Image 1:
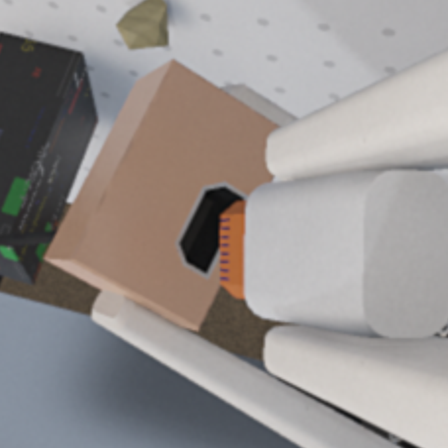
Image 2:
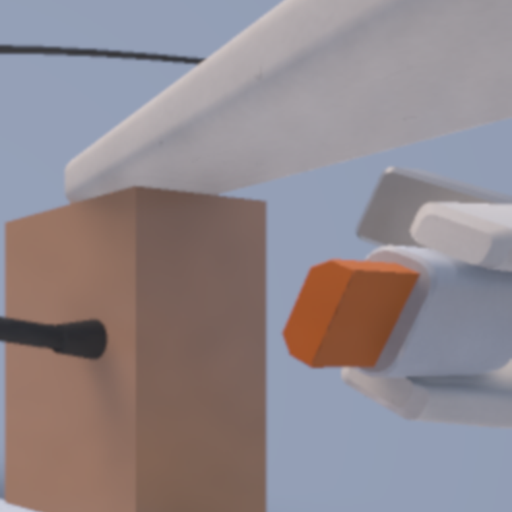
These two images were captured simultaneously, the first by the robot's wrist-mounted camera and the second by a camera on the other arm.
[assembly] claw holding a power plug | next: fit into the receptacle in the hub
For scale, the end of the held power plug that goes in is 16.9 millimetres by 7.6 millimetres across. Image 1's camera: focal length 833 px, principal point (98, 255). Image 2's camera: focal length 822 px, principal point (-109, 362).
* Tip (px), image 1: (239, 249)
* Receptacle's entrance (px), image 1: (209, 226)
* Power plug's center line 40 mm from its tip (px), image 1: (370, 253)
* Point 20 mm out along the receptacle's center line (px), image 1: (253, 223)
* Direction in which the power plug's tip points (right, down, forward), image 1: [-0.26, -0.02, 0.96]
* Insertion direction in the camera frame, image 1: [-0.27, -0.01, 0.96]
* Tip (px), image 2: (313, 310)
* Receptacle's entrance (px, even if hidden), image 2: (223, 341)
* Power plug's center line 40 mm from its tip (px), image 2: (466, 314)
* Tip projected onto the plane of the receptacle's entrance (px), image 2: (223, 306)
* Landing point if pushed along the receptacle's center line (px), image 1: (197, 248)
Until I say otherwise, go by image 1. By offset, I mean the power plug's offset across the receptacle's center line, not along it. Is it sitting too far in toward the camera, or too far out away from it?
Too far in toward the camera
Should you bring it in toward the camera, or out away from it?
Out away from it
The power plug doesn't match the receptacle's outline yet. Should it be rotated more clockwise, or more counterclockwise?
It should be rotated more clockwise.
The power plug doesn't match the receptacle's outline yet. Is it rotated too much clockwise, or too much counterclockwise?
It's rotated too much counterclockwise.
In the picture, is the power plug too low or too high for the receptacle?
It's too low in the picture.
